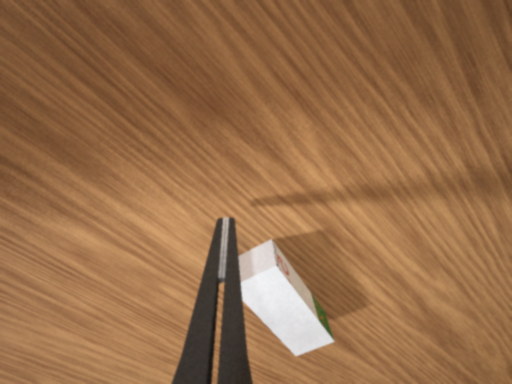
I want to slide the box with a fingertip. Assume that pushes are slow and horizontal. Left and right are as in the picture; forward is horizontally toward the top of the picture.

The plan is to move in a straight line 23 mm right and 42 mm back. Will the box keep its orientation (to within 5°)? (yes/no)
yes
